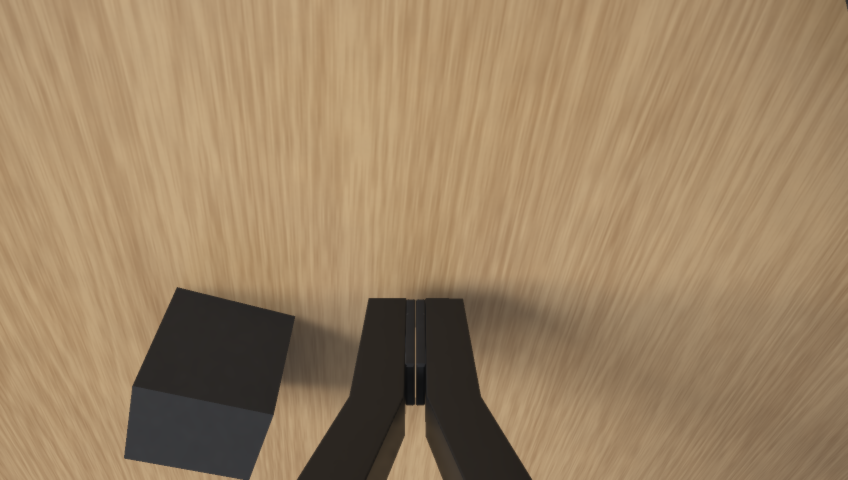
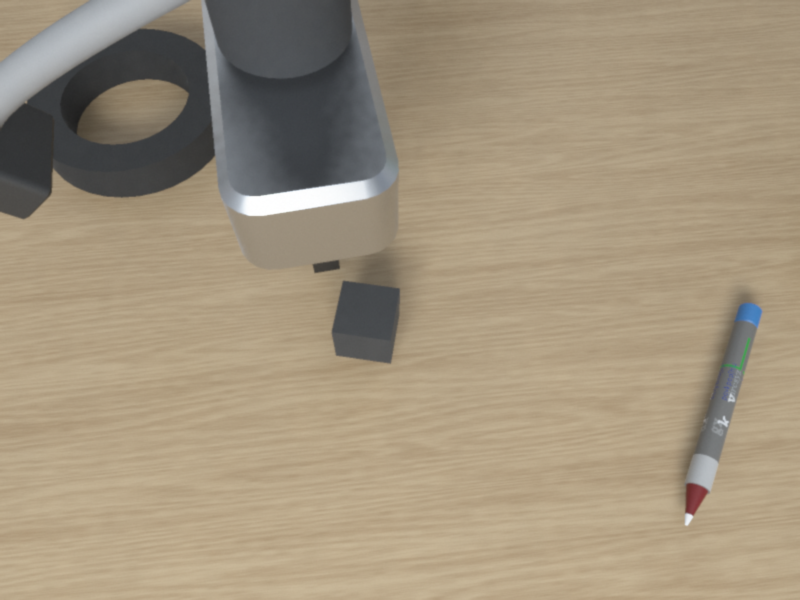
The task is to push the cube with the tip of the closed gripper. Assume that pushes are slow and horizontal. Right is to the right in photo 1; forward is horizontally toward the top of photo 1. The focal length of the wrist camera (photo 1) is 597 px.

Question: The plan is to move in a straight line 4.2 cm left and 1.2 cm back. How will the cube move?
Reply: It slides, and turns counterclockwise by about 20° (seen from above).
